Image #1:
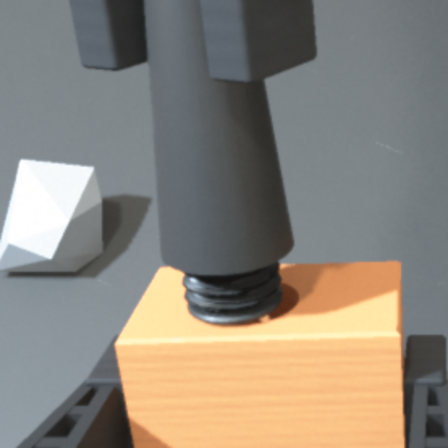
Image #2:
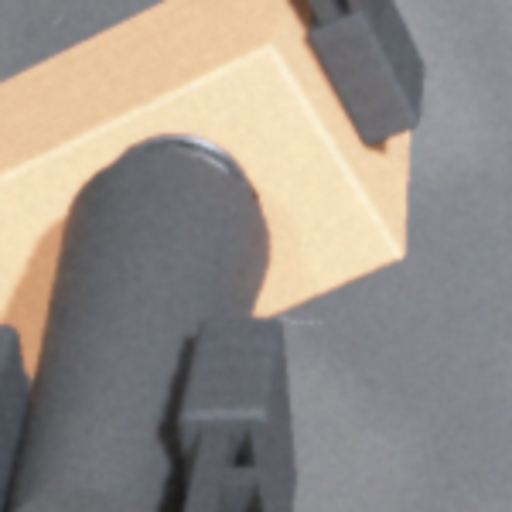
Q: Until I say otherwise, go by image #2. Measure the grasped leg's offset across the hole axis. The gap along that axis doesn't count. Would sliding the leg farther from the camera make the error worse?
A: No
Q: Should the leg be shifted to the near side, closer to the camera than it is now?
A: No
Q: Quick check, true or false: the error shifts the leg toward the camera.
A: True
